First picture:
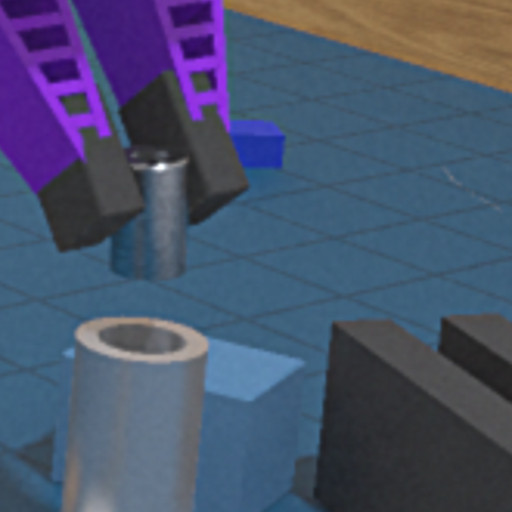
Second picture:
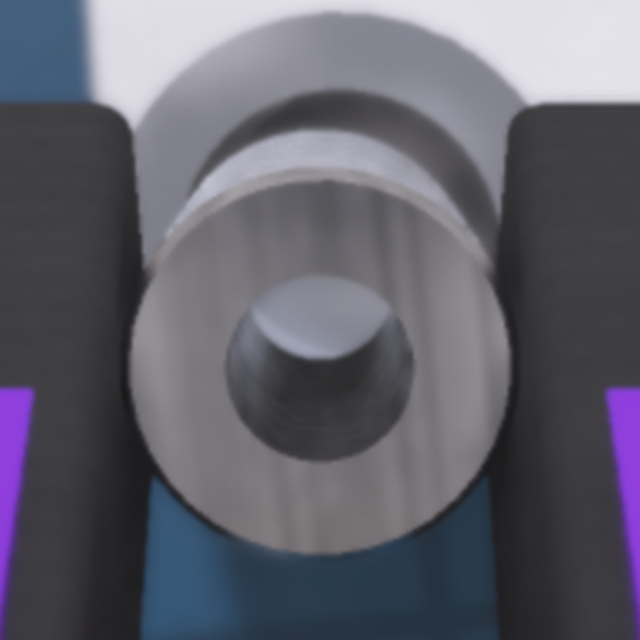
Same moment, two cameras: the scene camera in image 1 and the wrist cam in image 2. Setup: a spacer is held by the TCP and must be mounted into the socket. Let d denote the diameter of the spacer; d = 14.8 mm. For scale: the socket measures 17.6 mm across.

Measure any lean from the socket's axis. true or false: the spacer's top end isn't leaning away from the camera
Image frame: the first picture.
true
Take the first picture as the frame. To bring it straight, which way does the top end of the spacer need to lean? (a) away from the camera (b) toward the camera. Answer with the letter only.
a
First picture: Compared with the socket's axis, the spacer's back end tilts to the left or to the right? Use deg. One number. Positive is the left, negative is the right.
+4
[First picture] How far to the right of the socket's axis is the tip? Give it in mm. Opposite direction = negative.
-0.1
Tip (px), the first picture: [148, 268]
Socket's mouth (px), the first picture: [142, 338]
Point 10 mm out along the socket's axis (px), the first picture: [146, 290]
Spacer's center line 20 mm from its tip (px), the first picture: [150, 170]
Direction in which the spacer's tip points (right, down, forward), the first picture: [0.00, 0.97, 0.24]
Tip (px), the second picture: [319, 286]
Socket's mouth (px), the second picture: [338, 253]
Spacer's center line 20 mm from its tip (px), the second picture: [319, 355]
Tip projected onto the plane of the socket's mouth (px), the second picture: [338, 255]
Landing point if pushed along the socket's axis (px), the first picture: [141, 338]
